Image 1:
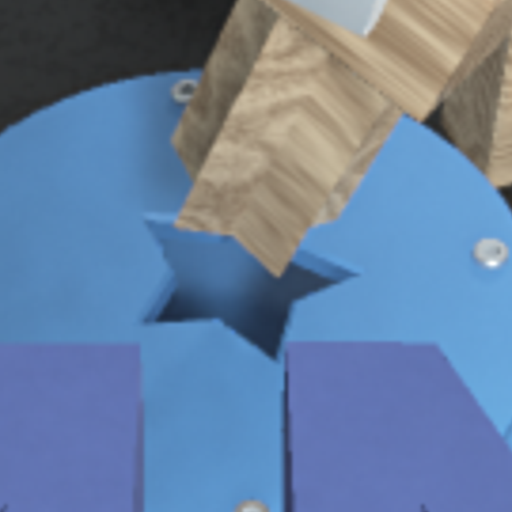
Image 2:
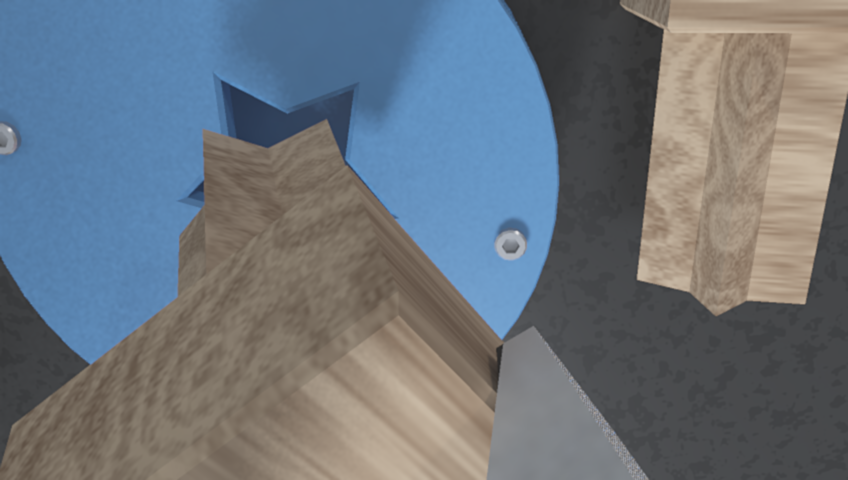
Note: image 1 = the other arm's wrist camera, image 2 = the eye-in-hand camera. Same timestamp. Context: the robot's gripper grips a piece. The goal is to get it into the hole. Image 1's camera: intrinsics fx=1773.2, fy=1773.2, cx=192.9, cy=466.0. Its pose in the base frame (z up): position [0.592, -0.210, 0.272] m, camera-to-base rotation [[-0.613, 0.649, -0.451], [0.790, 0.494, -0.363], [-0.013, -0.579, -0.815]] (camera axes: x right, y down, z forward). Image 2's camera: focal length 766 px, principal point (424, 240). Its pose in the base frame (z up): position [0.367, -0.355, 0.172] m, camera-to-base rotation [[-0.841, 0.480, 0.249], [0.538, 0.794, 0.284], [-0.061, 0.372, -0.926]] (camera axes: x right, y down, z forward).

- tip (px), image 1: (246, 199)
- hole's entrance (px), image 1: (239, 268)
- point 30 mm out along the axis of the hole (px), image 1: (241, 148)
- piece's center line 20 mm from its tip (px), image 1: (289, 122)
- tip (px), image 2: (272, 198)
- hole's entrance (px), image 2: (286, 174)
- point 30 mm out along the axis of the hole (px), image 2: (243, 230)
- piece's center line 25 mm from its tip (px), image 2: (287, 275)
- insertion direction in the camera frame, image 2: [0.06, -0.37, 0.93]
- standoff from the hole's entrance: 16.5 mm
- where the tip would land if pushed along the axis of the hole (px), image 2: (293, 171)
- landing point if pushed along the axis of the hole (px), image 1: (245, 263)

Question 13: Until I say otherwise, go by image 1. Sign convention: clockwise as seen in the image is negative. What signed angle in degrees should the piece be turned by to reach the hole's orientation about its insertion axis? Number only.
-3

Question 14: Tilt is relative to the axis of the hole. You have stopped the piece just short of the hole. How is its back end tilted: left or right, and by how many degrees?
Right, 20°

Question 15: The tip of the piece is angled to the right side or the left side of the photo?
It is angled to the left side.

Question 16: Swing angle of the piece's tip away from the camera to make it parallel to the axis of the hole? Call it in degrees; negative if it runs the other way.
-1

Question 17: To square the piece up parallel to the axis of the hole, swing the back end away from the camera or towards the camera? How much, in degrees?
1° away

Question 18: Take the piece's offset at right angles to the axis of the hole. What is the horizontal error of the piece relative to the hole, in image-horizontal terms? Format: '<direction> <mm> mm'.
right 1.0 mm

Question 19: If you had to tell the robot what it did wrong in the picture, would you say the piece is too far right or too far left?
I'd say it's too far right.

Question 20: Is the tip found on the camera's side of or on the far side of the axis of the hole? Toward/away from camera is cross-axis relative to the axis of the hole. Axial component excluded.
far side

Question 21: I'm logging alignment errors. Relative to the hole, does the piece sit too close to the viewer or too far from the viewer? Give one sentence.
It sits too far from the viewer.

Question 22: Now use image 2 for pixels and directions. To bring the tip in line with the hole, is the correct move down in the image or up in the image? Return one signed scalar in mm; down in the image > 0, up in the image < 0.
0.7

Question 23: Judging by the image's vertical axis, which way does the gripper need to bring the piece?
Down
